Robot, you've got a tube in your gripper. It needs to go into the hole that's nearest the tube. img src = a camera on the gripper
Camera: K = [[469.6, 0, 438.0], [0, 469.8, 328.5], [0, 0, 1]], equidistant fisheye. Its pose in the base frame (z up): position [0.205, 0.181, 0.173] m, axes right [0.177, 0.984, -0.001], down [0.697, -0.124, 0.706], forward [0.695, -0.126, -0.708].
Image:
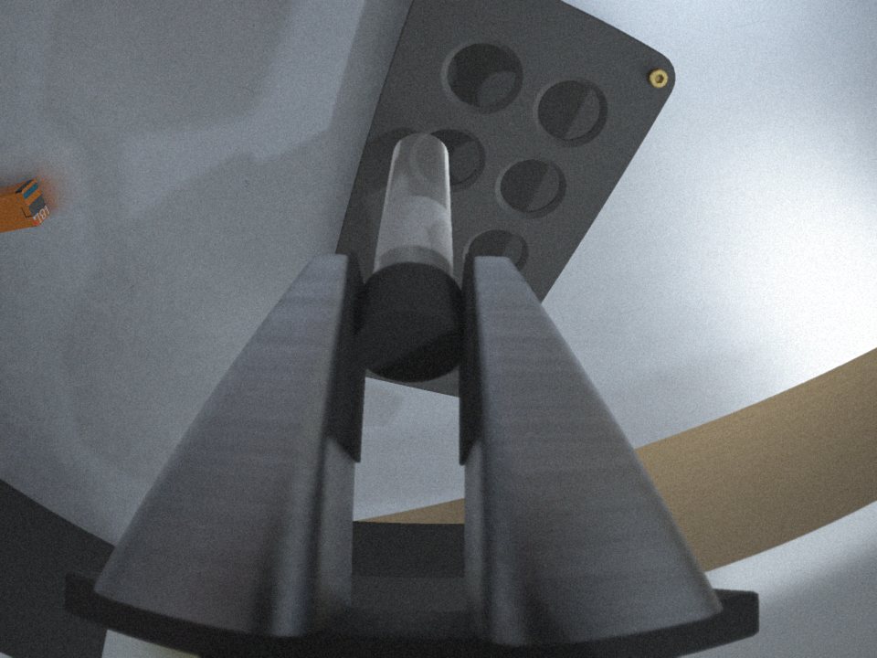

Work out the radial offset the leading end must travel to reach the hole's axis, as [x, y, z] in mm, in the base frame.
[4.8, 5.2, 0.0]
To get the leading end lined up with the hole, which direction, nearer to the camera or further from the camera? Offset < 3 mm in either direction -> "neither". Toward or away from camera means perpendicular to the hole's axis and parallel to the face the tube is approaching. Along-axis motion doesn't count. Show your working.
Leading end at [420, 155], hole at [447, 160]
Gap along the axis ≈ 6.2 mm
Pushed straight in, it lands at [421, 145]
Its miss has a component of 14.5 px nearer to the camera
Scale that way ≈ 3.93 px/mm
Offset = 14.5 / 3.93 = 3.7 mm
=> further
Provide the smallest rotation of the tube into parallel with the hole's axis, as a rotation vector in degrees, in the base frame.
[0, -3, 0]
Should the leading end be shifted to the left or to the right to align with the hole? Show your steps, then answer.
Leading end at [420, 155], hole at [447, 160]
Gap along the axis ≈ 6.2 mm
Pushed straight in, it lands at [421, 145]
Its miss has a component of 26.4 px to the left
Scale that way ≈ 4.38 px/mm
Offset = 26.4 / 4.38 = 6.0 mm
=> right
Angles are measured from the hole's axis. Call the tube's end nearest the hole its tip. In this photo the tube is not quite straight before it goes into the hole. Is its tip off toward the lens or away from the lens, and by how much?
Toward the lens, 3°
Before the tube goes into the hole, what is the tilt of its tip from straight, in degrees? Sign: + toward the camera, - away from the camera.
+3°
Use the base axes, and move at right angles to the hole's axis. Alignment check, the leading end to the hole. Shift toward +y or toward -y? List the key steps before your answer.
Move to the right ≈ 6.0 mm, along [0.20, 0.98, 0.00]
Move further from the camera ≈ 3.7 mm, along [0.98, -0.20, 0.00]
y: 6.0 × 0.98 + 3.7 × -0.2 = 5.1 mm
=> +y
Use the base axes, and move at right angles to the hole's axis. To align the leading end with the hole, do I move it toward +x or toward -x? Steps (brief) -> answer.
Move to the right ≈ 6.0 mm, along [0.20, 0.98, 0.00]
Move further from the camera ≈ 3.7 mm, along [0.98, -0.20, 0.00]
x: 6.0 × 0.2 + 3.7 × 0.98 = 4.8 mm
=> +x
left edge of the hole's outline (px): [415, 159]
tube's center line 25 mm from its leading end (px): [416, 220]
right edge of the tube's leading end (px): [445, 156]
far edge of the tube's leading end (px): [420, 177]
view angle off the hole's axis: 24°
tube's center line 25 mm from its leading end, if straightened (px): [415, 214]
